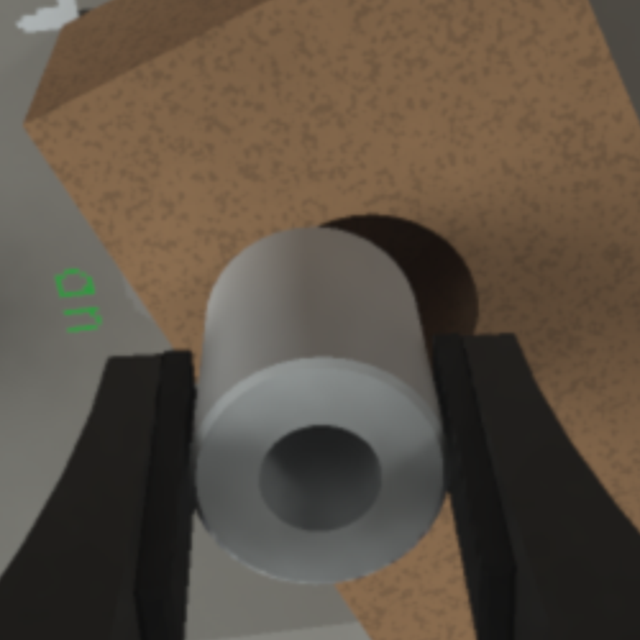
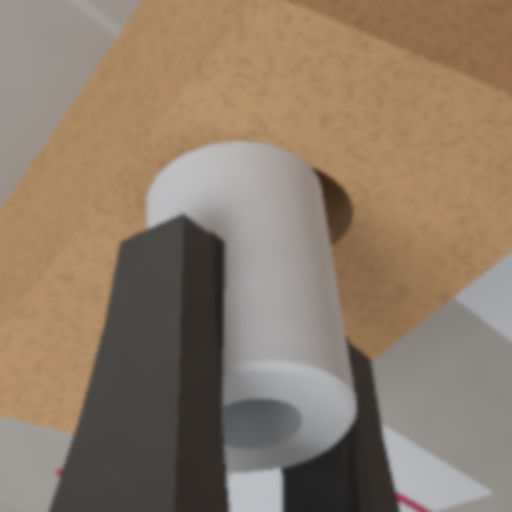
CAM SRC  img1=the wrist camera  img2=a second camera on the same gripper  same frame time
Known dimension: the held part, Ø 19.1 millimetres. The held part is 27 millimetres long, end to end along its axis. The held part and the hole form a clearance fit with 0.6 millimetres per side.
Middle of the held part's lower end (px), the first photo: (312, 326)
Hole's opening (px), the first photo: (367, 314)
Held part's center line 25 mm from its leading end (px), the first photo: (319, 467)
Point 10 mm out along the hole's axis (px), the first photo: (375, 373)
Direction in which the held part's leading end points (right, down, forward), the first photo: [-0.08, -0.40, 0.91]
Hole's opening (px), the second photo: (263, 215)
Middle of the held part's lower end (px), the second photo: (234, 201)
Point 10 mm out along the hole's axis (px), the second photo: (263, 291)
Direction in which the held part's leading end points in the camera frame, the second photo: [-0.08, -0.67, 0.74]
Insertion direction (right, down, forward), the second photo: [0.00, -0.71, 0.70]
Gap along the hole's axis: 1 mm
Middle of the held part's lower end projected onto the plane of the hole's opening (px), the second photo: (234, 193)
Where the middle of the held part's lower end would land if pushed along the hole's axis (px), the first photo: (311, 320)
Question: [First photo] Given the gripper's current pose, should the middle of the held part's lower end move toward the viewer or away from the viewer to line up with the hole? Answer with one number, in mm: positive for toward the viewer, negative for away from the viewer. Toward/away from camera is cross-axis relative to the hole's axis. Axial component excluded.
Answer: 0
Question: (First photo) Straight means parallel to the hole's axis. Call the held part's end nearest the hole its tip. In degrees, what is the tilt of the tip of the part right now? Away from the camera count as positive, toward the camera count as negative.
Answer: +6°
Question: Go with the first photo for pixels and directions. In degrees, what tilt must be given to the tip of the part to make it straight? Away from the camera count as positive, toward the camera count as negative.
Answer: -6°
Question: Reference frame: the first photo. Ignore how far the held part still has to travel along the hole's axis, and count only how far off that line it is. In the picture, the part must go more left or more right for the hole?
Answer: More right
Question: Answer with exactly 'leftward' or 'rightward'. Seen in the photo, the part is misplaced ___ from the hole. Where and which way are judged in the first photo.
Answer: leftward
